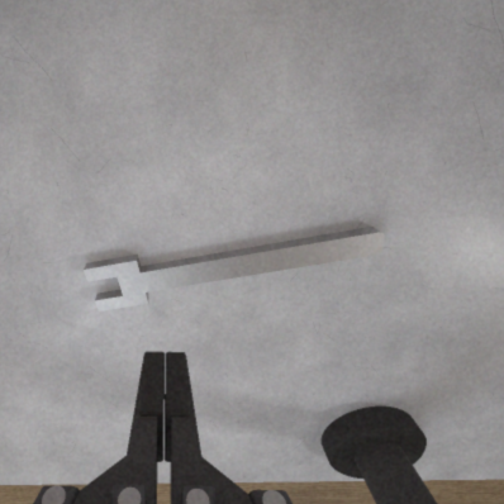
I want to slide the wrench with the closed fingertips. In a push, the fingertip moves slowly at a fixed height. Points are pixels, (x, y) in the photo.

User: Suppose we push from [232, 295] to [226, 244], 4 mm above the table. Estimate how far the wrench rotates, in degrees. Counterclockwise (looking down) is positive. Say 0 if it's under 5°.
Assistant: 21
